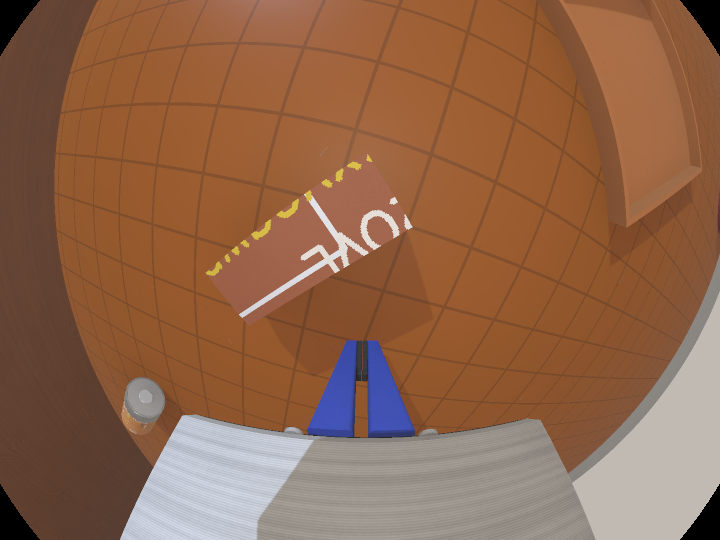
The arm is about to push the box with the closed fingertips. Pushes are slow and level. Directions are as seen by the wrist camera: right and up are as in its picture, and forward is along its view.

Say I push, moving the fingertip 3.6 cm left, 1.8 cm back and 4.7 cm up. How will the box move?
It slides, and turns clockwise by about 40° (seen from above).
